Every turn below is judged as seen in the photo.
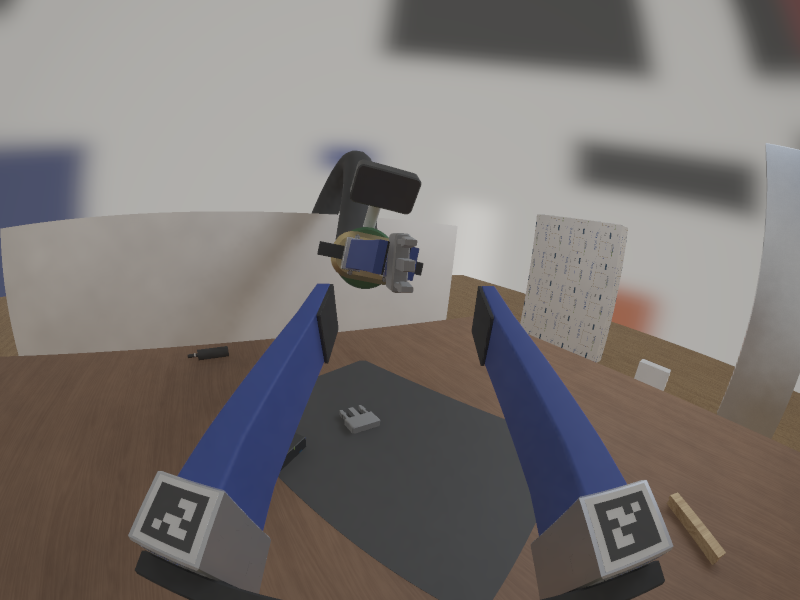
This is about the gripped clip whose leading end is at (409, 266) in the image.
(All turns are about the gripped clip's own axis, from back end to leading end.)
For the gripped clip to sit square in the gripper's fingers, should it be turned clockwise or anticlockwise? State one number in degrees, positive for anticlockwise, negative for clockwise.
-8
